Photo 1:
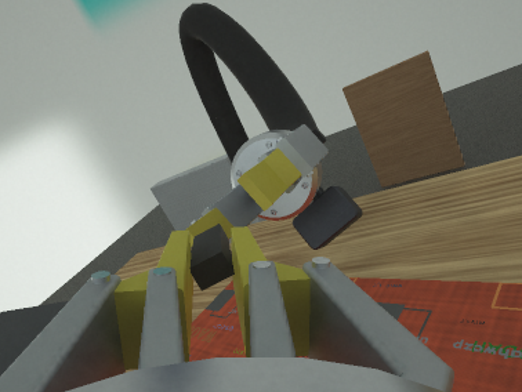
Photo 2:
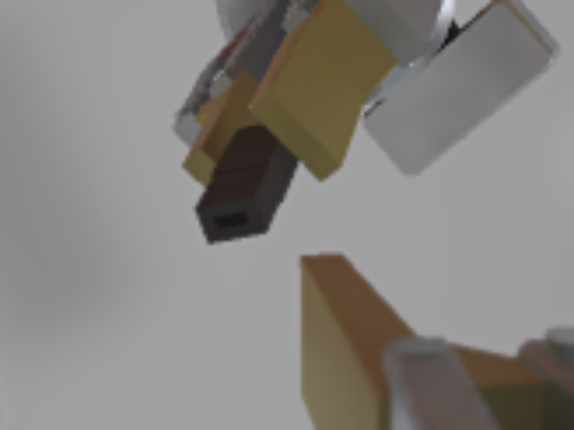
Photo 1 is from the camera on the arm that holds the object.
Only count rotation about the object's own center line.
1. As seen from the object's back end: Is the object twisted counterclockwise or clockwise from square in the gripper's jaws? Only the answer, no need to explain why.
counterclockwise

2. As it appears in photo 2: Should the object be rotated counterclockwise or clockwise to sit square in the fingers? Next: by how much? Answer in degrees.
25° counterclockwise
